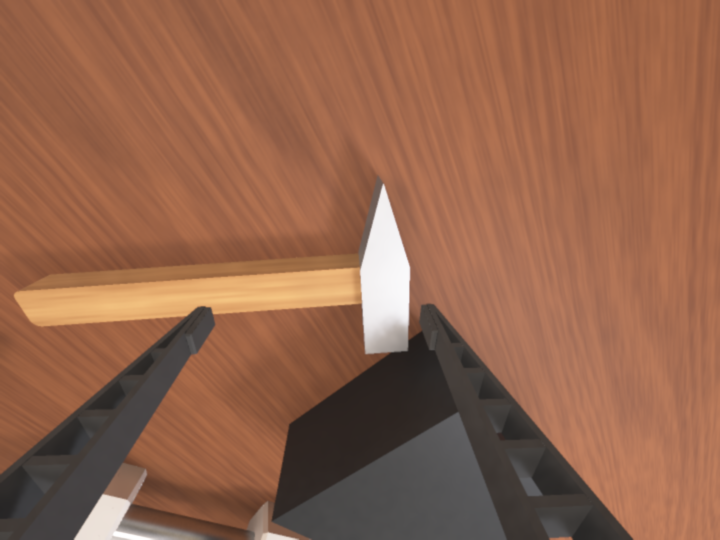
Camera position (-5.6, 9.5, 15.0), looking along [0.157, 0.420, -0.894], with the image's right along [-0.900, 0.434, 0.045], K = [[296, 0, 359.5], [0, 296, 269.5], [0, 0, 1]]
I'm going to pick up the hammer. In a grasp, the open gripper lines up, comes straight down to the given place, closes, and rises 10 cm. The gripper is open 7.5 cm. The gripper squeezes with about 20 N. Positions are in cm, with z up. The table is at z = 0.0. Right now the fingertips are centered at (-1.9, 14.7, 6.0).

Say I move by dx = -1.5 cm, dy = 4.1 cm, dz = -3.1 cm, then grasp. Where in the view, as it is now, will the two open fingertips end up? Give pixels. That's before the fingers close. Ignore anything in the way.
(315, 327) and (461, 325)

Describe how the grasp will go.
The fingers miss it, and close on air.

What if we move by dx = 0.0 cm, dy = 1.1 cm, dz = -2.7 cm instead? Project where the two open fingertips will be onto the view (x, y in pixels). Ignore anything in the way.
(252, 299) and (415, 297)

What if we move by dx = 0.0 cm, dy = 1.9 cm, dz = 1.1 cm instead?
(236, 373) and (445, 369)

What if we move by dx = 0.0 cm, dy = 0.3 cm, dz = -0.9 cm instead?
(229, 308) and (417, 305)

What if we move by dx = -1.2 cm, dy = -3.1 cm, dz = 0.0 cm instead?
(181, 228) and (420, 229)

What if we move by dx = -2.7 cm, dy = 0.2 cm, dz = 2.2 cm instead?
(264, 329) and (524, 325)

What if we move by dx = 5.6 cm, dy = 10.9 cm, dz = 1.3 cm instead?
(249, 531) and (397, 524)

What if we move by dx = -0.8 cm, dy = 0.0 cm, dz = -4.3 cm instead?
(262, 257) and (415, 257)

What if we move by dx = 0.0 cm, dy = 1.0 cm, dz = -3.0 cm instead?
(253, 293) and (412, 291)
